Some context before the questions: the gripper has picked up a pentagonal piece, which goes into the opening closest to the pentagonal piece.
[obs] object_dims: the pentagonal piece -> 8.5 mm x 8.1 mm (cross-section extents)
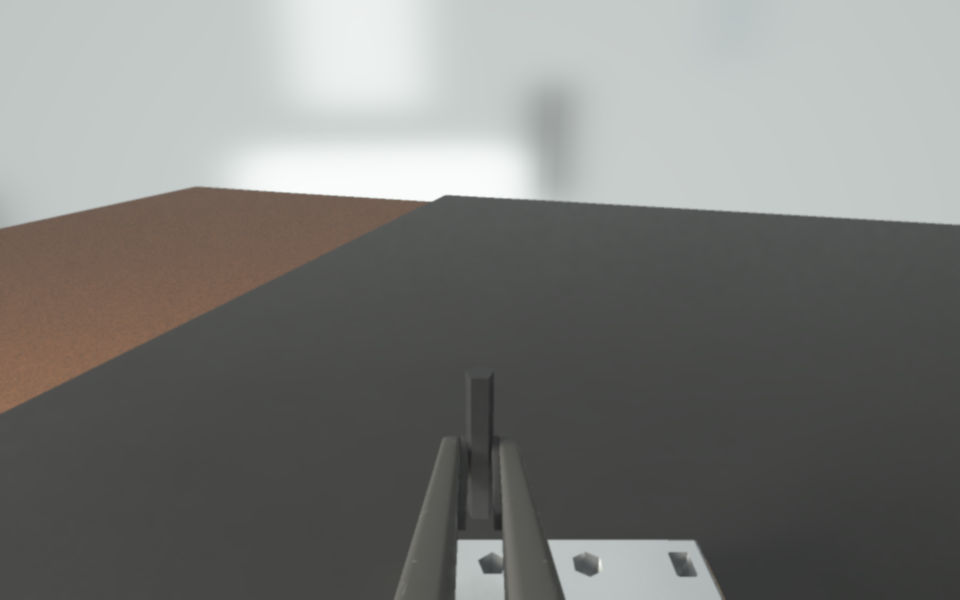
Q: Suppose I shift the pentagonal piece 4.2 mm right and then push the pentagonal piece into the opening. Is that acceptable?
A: Yes. It's already straight, so go ahead.
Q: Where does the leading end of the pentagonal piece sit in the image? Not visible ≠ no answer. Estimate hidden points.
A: (480, 510)
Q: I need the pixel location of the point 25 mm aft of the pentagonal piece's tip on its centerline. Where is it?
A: (479, 447)
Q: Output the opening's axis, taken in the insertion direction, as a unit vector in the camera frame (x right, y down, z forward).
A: [0.00, 0.93, 0.36]
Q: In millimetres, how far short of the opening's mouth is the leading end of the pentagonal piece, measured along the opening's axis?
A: 22.6 mm
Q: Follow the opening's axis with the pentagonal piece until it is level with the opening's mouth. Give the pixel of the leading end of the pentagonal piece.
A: (480, 563)
